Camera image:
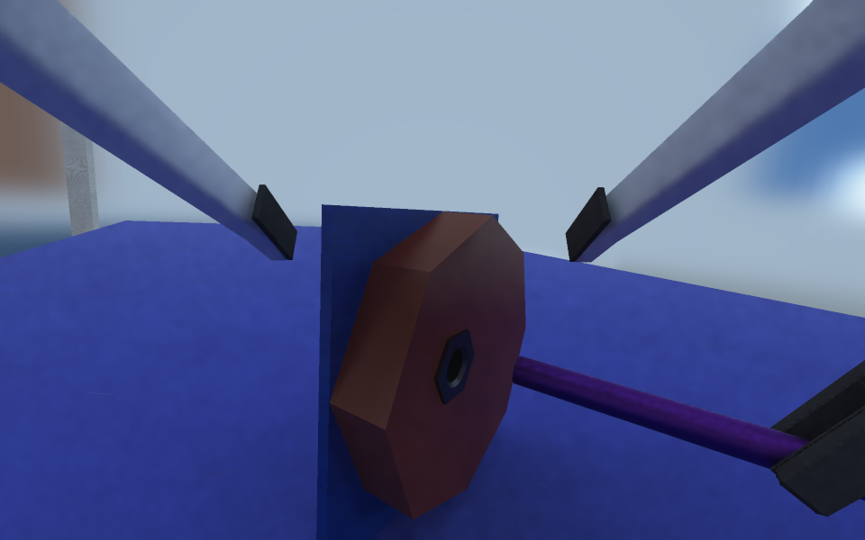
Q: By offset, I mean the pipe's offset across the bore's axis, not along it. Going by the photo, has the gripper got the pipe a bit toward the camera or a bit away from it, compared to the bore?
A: A bit away from the camera, 28.0 mm.

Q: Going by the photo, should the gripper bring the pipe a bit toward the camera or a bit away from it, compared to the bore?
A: A bit toward the camera, 28.0 mm.

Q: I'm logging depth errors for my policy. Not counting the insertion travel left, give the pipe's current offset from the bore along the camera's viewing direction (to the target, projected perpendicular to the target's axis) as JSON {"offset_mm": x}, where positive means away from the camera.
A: {"offset_mm": 28.0}

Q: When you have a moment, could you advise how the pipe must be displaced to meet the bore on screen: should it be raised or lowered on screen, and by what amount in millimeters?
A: Lowered, 4.9 mm

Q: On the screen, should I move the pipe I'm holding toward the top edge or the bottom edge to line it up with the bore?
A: bottom
